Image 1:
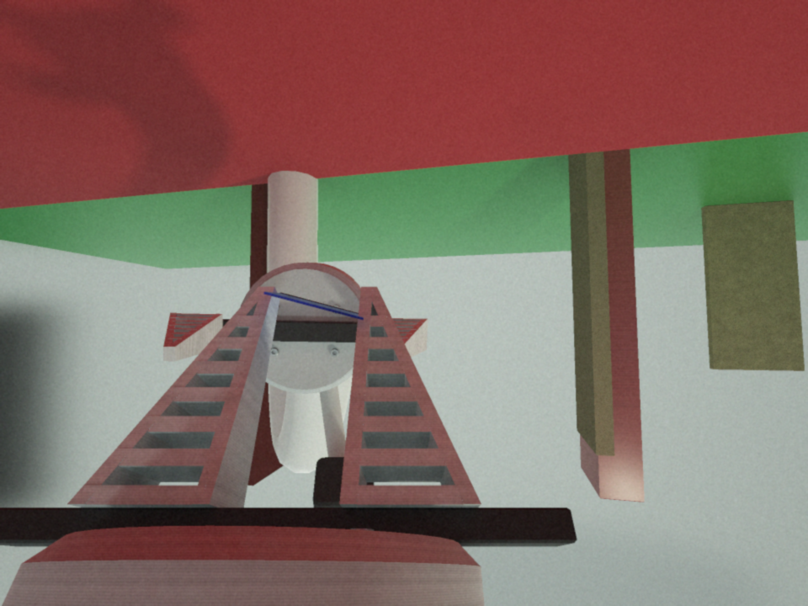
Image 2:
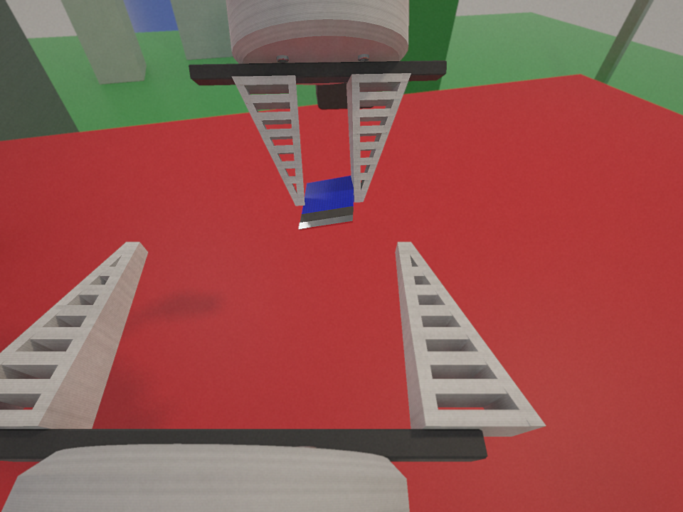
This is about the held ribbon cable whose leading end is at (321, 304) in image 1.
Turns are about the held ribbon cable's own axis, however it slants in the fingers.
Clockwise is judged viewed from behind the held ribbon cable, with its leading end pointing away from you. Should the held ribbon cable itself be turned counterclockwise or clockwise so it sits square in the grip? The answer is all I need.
Counterclockwise
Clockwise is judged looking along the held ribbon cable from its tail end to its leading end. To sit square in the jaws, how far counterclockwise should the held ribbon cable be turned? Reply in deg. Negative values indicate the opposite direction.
15
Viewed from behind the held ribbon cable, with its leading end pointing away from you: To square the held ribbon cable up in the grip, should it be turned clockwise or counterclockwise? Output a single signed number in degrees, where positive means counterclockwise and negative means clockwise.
15
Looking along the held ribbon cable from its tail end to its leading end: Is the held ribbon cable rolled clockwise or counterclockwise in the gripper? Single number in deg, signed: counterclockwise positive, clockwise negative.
-15
